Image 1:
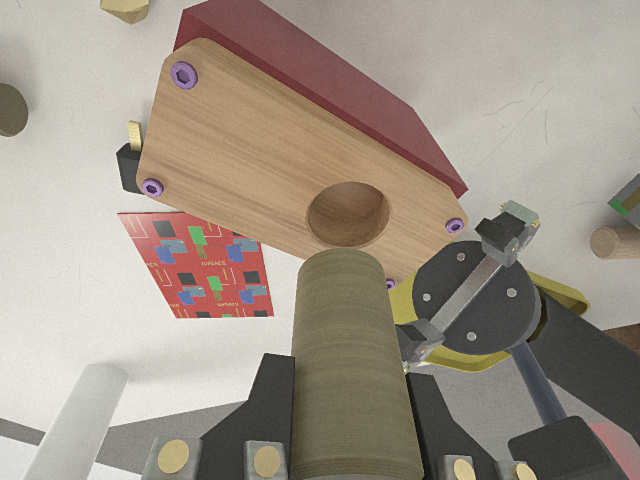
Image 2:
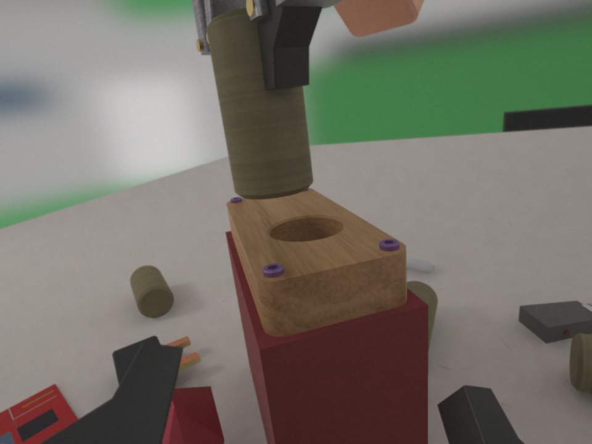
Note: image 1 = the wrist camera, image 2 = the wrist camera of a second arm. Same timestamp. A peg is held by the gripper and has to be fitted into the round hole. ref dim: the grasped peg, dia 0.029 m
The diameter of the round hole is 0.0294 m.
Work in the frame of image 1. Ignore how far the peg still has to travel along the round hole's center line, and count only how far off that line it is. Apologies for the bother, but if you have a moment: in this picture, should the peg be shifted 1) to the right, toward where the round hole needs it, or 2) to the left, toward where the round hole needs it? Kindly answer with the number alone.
1

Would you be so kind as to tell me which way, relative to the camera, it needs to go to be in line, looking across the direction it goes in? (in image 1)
Toward the camera

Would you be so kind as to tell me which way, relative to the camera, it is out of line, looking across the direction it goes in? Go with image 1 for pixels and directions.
Away from the camera

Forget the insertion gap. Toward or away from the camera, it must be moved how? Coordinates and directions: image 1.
Toward the camera
